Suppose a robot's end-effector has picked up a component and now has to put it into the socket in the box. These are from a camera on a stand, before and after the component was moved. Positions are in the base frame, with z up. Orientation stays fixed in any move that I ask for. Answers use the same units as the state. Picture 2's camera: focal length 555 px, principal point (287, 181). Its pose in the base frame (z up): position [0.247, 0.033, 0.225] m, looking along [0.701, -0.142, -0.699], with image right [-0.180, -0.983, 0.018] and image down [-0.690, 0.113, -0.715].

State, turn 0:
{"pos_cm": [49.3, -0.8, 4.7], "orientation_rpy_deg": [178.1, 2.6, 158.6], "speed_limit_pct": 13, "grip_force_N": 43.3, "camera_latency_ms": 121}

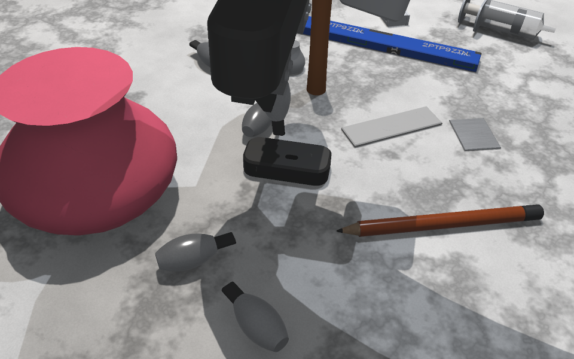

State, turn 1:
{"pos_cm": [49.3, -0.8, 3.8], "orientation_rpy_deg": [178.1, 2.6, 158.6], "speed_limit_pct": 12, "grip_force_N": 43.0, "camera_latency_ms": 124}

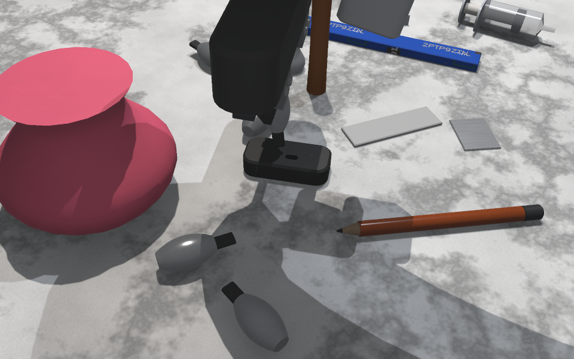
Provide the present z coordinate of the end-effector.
3.8
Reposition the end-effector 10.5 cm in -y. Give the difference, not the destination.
[0.0, -10.5, 0.0]
